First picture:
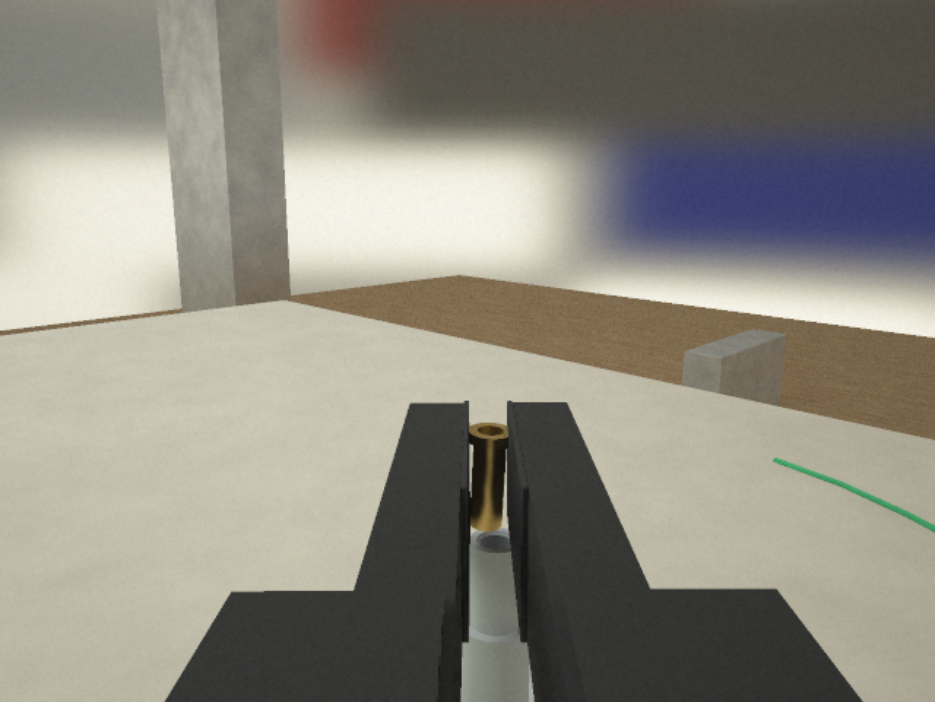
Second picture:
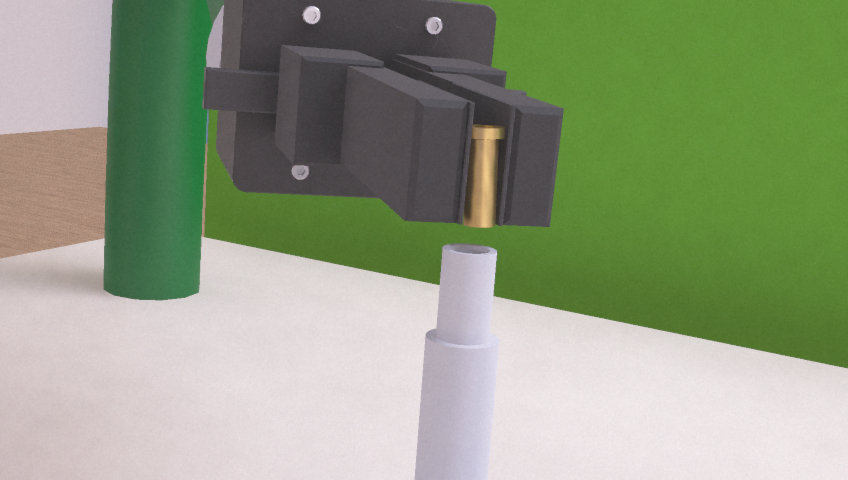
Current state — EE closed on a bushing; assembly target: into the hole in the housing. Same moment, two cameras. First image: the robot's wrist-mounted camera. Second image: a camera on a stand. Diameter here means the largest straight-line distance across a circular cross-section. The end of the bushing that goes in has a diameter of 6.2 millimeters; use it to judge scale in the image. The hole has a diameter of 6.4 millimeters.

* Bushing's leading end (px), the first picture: (485, 523)
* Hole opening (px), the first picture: (496, 539)
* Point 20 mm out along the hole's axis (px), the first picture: (497, 442)
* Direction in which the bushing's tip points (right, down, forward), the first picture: [-0.04, 0.96, 0.26]
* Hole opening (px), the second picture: (469, 249)
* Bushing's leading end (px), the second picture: (479, 224)
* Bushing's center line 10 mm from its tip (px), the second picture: (481, 172)
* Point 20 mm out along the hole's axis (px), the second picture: (478, 144)
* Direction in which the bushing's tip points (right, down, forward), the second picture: [-0.03, 0.98, 0.18]
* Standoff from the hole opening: 4 mm
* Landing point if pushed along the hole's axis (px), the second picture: (477, 247)
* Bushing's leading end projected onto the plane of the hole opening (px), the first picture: (485, 544)
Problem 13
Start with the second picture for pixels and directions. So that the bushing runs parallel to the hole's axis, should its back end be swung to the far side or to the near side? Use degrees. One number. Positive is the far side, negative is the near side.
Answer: -1
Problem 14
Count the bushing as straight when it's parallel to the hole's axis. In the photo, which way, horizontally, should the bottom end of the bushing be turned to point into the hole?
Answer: Left
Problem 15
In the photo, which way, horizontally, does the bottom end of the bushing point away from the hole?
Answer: Right
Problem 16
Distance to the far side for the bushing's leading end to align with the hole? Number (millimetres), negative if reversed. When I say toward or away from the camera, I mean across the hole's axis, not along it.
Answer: -2
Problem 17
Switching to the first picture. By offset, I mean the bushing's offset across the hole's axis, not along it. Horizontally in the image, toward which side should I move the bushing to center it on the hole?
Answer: The right.
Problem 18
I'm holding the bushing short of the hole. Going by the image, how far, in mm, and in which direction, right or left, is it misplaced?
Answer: 2 mm, left
